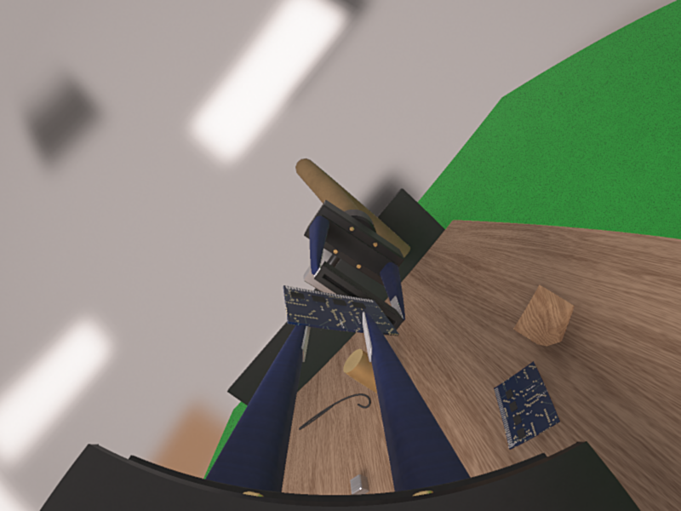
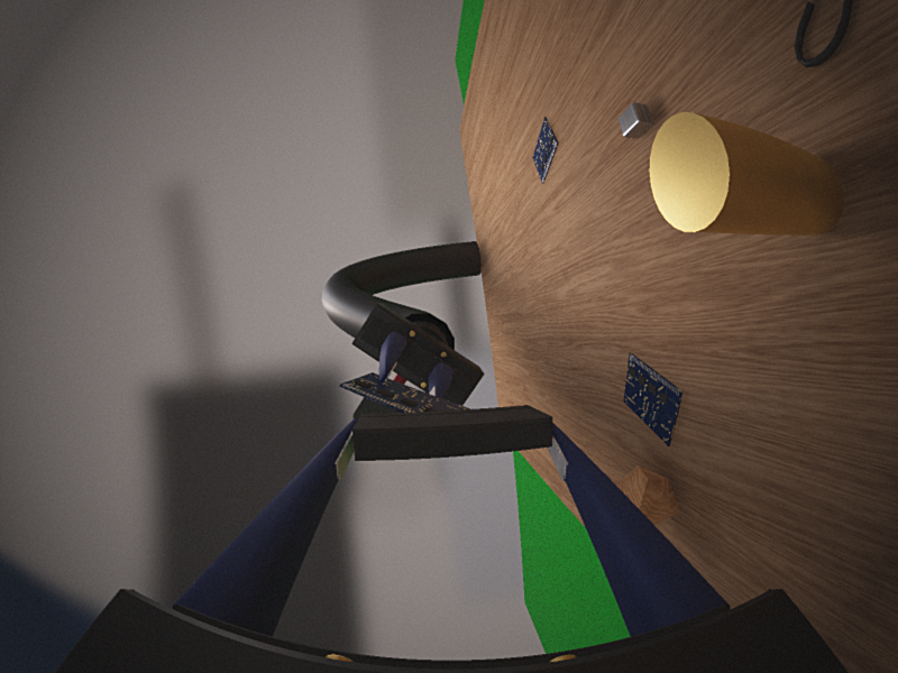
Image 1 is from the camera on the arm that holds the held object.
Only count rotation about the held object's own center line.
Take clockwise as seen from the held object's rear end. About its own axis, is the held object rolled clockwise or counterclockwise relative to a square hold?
clockwise
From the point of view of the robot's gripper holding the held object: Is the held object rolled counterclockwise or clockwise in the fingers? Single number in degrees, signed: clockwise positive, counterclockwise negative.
17
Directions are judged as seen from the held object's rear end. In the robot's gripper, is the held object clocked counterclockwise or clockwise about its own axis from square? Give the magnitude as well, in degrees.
clockwise, 17 degrees
